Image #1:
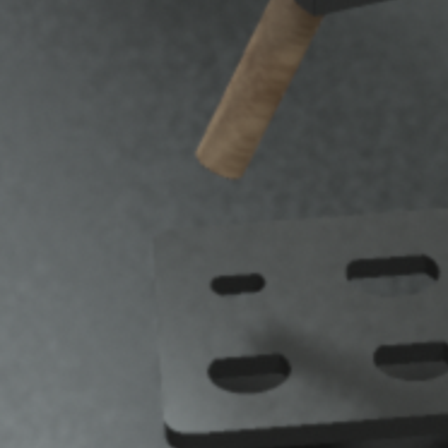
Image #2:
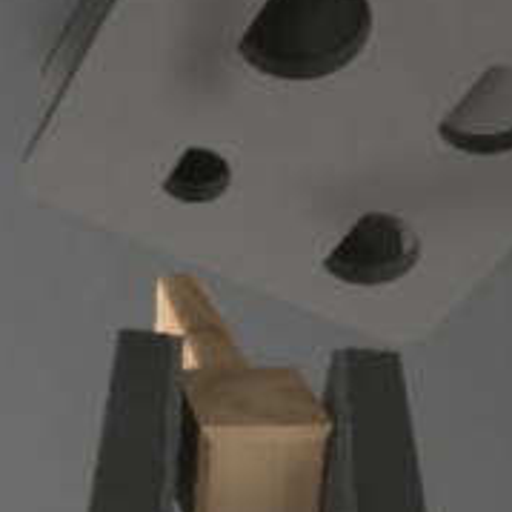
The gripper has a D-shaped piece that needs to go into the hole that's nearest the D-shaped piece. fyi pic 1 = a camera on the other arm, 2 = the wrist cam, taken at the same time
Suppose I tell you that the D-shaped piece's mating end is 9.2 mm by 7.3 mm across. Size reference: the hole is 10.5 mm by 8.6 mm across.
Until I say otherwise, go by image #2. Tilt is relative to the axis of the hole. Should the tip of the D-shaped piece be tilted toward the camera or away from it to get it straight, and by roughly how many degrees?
Toward the camera, 26.0°
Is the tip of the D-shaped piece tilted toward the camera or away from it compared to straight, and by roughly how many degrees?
Away from the camera, 26.0°
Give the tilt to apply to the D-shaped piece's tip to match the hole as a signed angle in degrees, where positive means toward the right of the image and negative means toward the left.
+10.9°
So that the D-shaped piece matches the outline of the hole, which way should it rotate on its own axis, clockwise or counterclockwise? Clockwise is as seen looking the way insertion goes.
Clockwise
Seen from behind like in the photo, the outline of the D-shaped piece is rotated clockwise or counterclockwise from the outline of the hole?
counterclockwise
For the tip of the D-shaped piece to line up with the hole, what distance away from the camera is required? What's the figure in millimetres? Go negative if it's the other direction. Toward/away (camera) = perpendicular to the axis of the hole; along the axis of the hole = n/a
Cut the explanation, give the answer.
-1.9
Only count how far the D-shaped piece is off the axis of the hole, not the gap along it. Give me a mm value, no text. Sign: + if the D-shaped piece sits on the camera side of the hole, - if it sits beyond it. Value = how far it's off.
-1.9
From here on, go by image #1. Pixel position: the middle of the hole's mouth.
[237, 283]
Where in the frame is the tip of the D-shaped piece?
[219, 164]
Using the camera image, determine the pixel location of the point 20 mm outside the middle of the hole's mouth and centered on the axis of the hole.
[232, 187]
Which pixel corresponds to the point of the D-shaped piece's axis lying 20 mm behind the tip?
[267, 66]
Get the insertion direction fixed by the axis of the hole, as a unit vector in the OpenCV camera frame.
[0.04, 0.74, 0.67]
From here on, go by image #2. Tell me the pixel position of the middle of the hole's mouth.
[194, 175]
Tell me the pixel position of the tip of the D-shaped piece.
[176, 305]
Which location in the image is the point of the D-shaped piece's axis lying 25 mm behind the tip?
[211, 378]
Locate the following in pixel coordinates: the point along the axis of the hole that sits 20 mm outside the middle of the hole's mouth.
[187, 271]
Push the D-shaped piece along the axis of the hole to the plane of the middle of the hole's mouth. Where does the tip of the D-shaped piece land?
[186, 185]
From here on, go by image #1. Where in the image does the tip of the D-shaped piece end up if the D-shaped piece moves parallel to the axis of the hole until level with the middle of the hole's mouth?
[226, 284]
